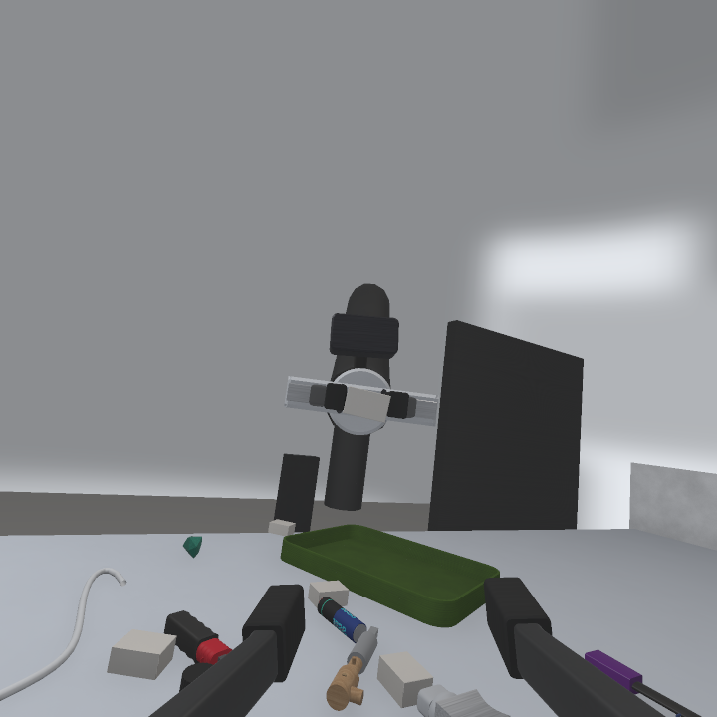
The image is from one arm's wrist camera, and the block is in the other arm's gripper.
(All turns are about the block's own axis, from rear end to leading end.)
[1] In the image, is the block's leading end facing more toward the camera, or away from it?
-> Toward

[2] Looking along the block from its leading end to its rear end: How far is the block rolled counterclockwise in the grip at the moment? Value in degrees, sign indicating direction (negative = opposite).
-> -6.0
